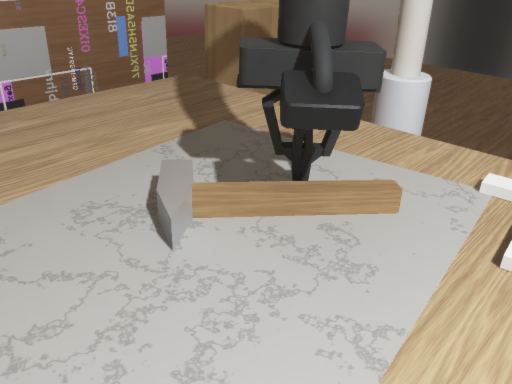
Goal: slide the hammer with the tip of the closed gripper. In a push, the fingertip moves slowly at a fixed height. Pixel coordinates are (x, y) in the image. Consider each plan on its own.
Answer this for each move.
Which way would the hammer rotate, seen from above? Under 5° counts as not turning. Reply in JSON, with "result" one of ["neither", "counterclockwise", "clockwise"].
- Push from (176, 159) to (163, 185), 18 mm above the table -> {"result": "counterclockwise"}
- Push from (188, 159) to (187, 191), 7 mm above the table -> {"result": "neither"}
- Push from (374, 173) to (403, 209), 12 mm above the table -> {"result": "clockwise"}
